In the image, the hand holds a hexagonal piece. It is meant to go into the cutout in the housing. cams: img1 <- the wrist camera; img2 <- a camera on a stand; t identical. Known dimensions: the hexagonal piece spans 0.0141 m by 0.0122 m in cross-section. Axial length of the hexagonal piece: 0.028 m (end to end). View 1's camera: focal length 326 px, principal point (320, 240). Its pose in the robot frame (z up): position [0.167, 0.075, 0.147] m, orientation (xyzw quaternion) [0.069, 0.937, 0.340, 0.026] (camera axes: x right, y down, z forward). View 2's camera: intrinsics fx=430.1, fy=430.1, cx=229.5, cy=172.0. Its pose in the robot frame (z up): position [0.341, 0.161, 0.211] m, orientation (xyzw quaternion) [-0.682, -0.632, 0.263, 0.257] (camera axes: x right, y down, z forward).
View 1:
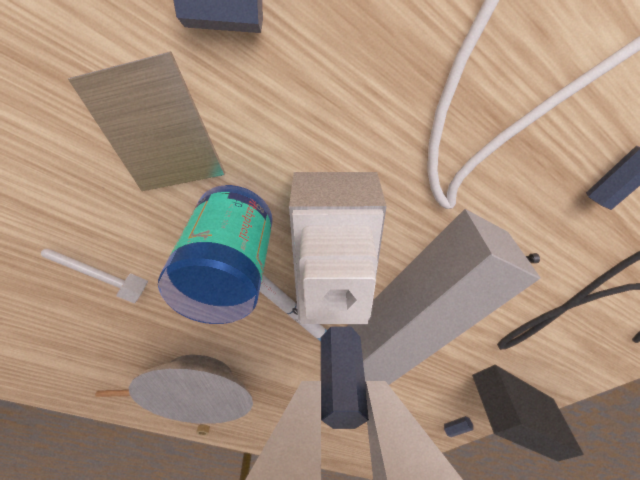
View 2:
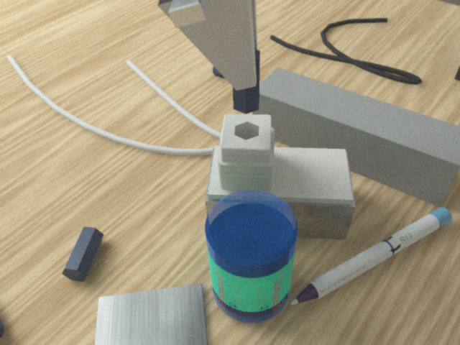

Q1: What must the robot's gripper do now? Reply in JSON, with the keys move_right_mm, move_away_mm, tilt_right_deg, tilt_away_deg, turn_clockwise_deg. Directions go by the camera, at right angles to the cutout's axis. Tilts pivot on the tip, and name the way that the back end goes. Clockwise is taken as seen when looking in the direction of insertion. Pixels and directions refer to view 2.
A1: {"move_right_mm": 0.0, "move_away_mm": 0.1, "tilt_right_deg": 0, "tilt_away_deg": 0, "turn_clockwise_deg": 0}
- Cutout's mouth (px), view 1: (338, 300)
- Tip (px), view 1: (340, 336)
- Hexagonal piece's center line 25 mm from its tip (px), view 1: (344, 409)
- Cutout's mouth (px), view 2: (246, 130)
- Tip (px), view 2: (246, 105)
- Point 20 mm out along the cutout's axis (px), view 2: (246, 99)
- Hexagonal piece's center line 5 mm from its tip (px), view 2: (246, 97)
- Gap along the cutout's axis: 16.3 mm
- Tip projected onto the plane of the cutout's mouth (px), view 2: (246, 130)
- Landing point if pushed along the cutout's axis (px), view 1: (338, 300)
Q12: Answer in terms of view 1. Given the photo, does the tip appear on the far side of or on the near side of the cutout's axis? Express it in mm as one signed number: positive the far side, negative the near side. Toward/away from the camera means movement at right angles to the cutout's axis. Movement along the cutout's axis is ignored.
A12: 0.0
